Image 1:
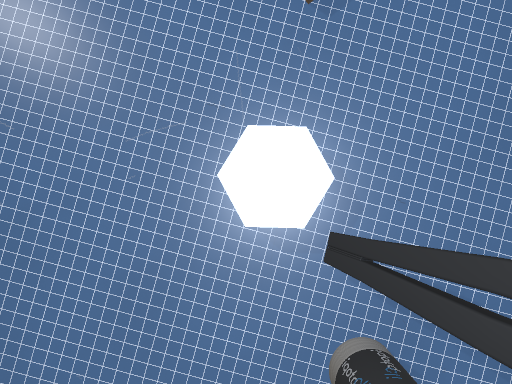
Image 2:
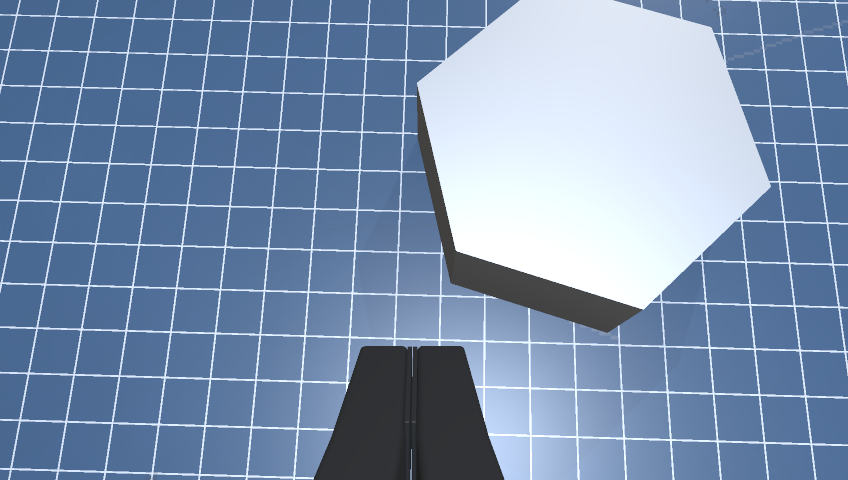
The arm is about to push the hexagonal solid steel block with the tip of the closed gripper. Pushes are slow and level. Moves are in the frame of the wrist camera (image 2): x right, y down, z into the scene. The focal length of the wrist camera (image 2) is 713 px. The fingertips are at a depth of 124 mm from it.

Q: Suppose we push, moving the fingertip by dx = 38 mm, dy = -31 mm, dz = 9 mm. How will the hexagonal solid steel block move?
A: It slides, and turns counterclockwise by about 20° (seen from above).
